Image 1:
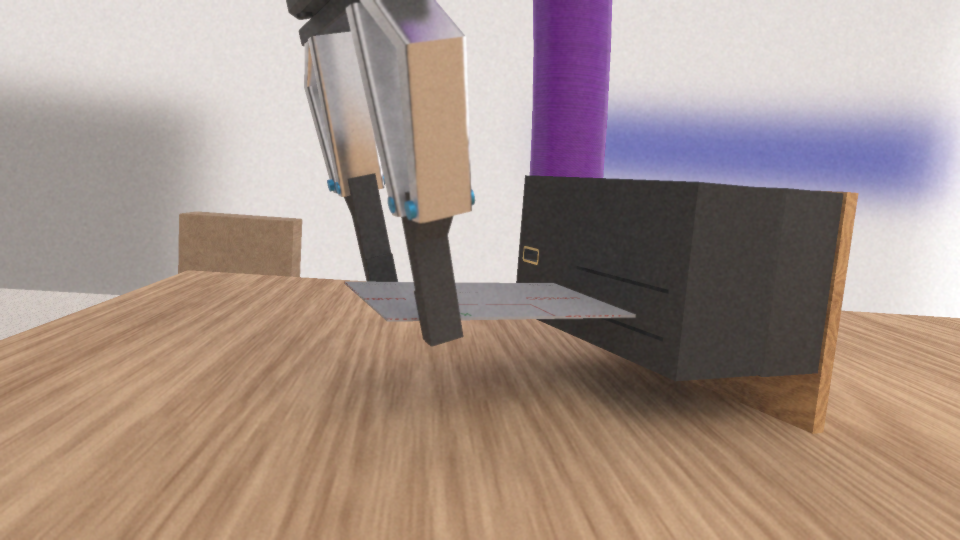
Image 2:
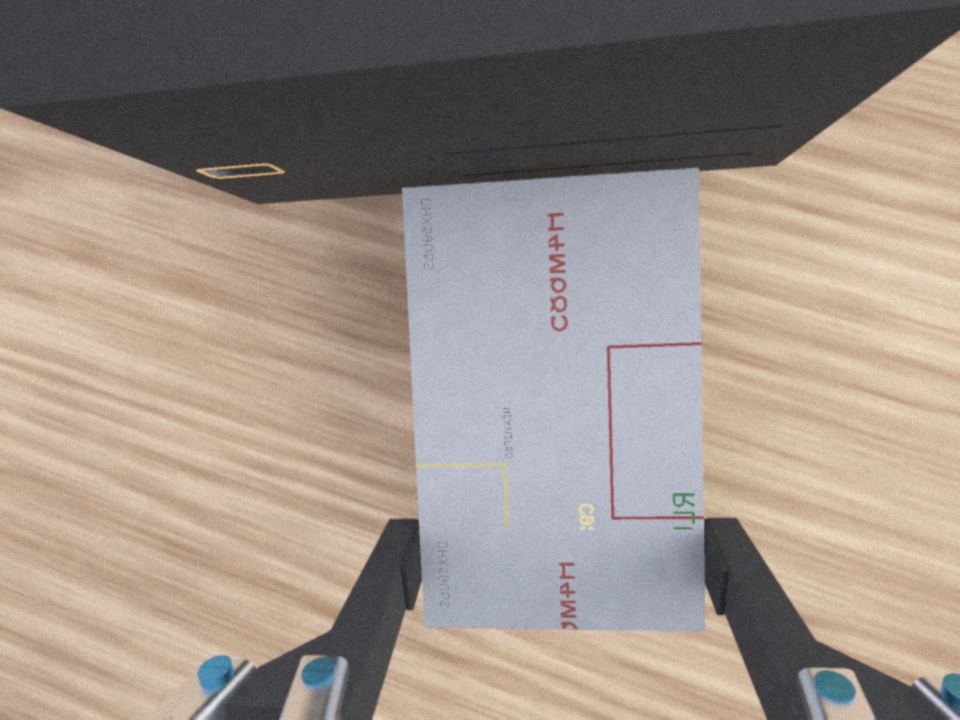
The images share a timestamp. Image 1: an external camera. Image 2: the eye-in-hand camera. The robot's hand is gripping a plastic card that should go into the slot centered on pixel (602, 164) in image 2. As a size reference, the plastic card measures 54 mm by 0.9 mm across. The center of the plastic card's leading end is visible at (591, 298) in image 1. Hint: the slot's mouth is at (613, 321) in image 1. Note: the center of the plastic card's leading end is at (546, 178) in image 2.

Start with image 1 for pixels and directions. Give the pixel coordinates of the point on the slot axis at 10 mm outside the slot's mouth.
(589, 321)

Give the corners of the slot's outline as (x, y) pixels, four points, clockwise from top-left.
(574, 305), (661, 336), (660, 340), (574, 308)

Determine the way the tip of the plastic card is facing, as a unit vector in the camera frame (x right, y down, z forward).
[0.91, 0.02, 0.41]

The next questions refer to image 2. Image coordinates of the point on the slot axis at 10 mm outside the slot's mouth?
(603, 217)

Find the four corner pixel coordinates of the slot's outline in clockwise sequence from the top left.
(466, 174), (747, 152), (745, 154), (467, 176)

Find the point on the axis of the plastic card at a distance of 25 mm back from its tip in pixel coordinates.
(550, 314)

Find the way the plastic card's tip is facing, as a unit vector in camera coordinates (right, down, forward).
[-0.04, -1.00, -0.07]

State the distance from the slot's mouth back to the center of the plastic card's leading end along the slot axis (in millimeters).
3.2

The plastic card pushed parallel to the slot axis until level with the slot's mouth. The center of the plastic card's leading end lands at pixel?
(545, 160)

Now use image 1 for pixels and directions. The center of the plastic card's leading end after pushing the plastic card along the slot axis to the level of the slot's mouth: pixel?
(598, 298)

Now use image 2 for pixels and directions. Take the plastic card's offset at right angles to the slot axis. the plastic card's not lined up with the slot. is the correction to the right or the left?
to the right

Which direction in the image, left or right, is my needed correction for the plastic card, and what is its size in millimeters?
Right, 10.4 mm

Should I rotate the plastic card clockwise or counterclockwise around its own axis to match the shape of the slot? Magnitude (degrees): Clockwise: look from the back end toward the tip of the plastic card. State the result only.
2 degrees counterclockwise

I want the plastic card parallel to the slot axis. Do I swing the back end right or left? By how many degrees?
0 degrees

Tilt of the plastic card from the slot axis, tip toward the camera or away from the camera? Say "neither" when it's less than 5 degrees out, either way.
neither

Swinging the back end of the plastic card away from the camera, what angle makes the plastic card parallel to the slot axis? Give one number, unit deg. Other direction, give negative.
0

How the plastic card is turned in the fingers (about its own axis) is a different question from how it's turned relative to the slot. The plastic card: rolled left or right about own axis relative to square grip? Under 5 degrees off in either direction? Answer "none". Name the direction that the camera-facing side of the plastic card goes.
none

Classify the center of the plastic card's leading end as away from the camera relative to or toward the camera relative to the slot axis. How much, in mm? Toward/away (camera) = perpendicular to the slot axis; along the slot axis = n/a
6.5 mm toward

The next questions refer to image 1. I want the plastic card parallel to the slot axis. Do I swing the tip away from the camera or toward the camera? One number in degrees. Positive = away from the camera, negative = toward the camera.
0
